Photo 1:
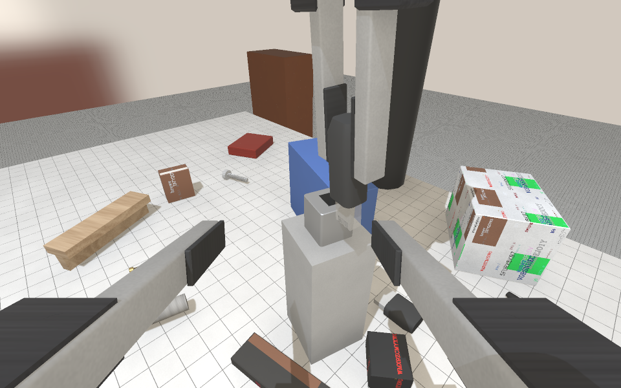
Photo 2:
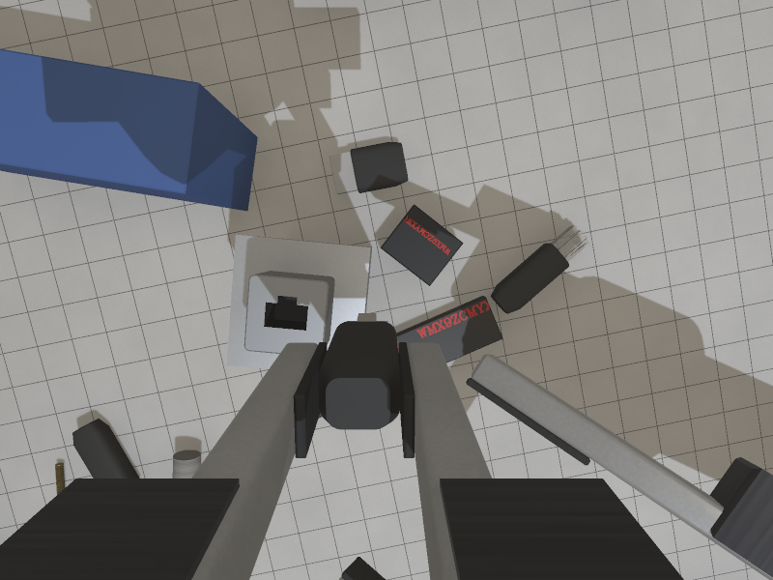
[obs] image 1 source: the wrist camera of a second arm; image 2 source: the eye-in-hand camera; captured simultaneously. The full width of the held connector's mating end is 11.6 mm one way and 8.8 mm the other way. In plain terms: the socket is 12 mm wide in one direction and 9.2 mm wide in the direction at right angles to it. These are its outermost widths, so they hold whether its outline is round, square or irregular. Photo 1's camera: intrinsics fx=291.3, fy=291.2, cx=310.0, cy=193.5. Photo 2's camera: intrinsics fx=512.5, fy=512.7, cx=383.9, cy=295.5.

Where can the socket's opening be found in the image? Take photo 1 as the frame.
(329, 199)
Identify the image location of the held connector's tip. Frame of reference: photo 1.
(348, 222)
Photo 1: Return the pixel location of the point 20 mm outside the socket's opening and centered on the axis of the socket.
(330, 167)
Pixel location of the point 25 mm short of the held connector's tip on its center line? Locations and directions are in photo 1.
(348, 179)
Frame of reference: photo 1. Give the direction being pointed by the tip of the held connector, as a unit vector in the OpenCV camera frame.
[0.07, 0.83, 0.56]
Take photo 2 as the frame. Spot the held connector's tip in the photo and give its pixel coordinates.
(367, 332)
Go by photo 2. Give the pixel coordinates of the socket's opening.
(286, 316)
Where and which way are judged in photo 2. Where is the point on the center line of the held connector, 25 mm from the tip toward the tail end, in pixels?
(364, 357)
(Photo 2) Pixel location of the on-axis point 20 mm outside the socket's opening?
(271, 327)
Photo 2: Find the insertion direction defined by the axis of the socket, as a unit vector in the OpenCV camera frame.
[-0.02, -0.10, 1.00]
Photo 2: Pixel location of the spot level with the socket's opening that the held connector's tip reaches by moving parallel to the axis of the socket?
(367, 331)
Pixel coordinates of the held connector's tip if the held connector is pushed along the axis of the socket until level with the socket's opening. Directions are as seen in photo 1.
(348, 223)
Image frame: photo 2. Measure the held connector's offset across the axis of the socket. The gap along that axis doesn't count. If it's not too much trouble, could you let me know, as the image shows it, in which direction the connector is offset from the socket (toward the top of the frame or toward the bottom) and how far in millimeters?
Toward the bottom of the frame, 4.5 mm
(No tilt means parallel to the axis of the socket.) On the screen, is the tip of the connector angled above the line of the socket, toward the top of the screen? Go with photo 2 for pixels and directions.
Yes
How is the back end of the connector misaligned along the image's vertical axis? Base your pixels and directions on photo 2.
Tilted down
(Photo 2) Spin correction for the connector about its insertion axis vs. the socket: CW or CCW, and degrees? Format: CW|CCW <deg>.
CW 6
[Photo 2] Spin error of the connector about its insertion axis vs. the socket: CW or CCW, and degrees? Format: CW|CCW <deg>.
CCW 6
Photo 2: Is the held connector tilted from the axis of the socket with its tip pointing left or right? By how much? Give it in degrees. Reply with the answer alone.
Right, 1 degree
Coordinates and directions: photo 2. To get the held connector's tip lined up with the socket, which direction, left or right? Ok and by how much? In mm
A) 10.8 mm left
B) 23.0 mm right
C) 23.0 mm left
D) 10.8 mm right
C
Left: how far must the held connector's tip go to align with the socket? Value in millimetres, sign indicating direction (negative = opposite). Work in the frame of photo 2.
23.0
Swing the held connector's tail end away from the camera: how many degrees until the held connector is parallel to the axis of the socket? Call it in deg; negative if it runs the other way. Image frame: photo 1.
2
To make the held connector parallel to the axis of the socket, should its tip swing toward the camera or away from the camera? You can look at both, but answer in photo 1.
Toward
